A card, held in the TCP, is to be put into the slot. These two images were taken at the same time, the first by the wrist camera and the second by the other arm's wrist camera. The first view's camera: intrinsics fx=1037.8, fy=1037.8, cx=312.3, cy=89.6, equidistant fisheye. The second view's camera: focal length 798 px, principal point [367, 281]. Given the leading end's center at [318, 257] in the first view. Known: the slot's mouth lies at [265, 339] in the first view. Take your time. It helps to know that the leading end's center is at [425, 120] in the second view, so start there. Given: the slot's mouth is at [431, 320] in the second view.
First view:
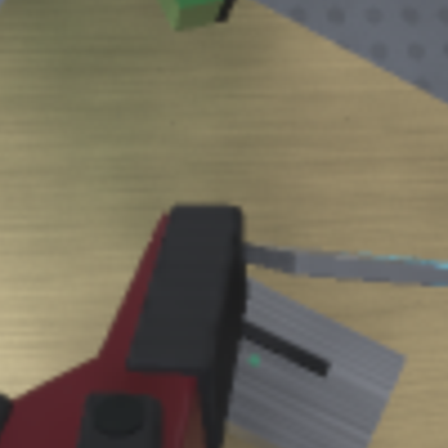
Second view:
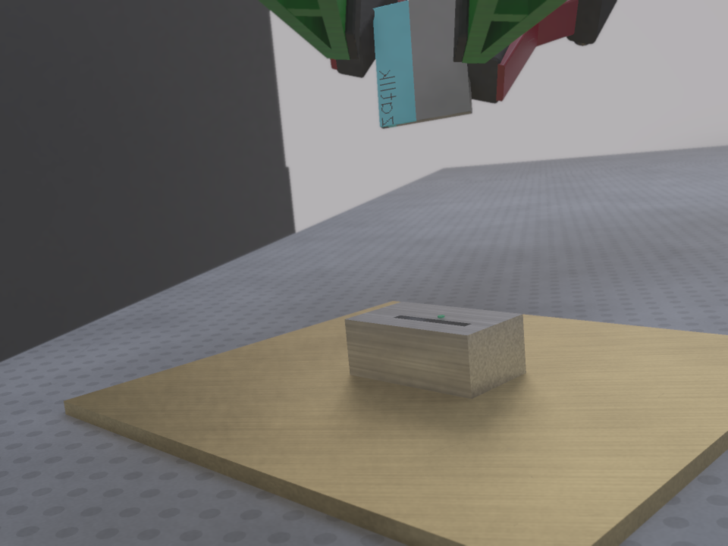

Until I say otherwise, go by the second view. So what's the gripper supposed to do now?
Tilt the card's rear end 16° closer to the camera, pivoting on its leading end. Roll it 23° clockwise, as seen from its rear end. Move the card 2.4 mm left and 3.2 mm farther from the camera. Then guide it straight in.

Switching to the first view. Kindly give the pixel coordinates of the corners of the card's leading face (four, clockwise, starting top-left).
[226, 240], [407, 257], [406, 273], [224, 257]

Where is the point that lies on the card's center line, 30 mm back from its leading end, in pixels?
[406, 272]

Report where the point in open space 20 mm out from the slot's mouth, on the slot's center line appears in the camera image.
[289, 320]

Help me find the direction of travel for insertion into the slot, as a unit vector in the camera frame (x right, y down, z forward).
[-0.23, 0.37, 0.90]

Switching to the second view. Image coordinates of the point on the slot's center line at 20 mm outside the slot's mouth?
[425, 246]

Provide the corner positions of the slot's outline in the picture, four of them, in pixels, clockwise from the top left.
[392, 317], [400, 315], [472, 323], [464, 326]

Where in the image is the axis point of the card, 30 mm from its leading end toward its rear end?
[417, 7]

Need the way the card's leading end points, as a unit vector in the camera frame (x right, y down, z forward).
[0.06, 0.99, -0.10]

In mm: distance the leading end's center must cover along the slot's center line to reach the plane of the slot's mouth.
52.5 mm

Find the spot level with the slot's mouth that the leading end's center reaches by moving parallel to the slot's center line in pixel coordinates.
[440, 322]

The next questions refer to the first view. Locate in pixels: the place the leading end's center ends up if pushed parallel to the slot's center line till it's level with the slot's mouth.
[247, 324]
